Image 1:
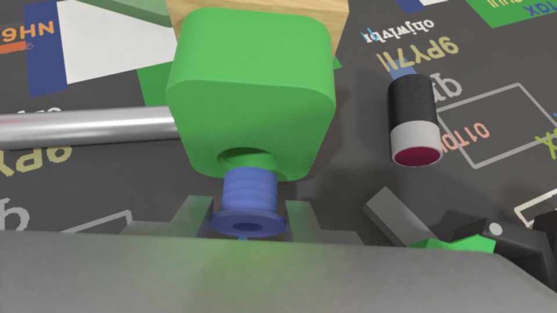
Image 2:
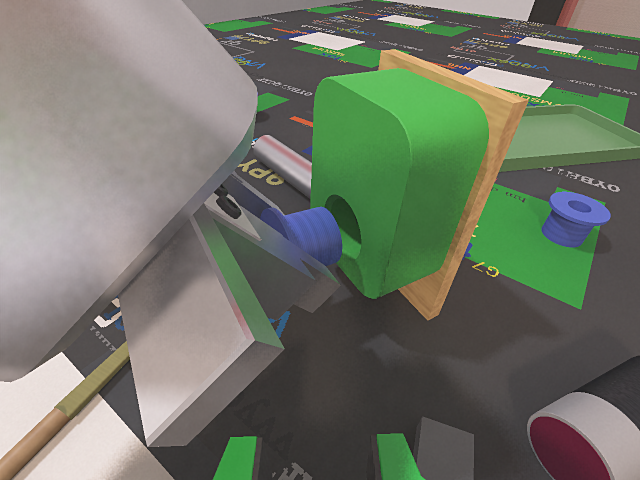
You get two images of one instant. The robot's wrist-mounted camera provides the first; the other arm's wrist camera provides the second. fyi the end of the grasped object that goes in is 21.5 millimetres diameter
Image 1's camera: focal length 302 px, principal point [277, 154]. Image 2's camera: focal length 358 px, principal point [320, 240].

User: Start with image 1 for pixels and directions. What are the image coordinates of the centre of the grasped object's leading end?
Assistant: [251, 178]
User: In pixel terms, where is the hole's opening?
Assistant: [247, 161]
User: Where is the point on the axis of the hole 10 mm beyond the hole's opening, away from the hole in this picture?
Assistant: [246, 183]
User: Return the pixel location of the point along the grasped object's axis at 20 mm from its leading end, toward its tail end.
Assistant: [247, 226]
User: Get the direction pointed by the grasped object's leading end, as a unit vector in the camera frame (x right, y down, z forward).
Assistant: [0.02, -0.87, 0.50]
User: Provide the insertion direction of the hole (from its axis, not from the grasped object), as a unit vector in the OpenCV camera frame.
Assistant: [0.03, -0.89, 0.46]
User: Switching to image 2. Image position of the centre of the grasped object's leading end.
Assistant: [326, 235]
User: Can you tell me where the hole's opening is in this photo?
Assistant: [341, 227]
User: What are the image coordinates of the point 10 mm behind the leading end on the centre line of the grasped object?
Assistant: [302, 242]
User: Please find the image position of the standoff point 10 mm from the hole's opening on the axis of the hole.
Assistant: [318, 235]
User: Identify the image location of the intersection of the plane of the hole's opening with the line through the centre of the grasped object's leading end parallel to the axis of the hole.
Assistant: [344, 229]
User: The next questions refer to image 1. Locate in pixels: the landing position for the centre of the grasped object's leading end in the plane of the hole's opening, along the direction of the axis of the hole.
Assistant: [252, 161]
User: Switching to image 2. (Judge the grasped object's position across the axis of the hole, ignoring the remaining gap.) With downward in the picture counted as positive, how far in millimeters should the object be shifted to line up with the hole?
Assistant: -0.8 mm
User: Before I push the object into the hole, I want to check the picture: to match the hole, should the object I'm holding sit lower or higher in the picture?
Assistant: higher
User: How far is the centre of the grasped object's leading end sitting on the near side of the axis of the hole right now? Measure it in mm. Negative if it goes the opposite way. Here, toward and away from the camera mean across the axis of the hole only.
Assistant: 1.8
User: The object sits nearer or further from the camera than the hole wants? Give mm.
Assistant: Nearer, 1.8 mm.
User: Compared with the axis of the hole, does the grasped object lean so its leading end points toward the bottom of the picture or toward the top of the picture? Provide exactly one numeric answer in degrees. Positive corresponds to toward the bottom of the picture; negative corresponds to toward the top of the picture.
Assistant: 1.8
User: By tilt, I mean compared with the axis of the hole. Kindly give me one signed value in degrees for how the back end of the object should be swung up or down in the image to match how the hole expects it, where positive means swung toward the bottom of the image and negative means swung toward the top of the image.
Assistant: +1.8°
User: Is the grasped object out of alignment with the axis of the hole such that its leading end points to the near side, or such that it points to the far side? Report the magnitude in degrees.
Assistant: far side, 1.9 degrees
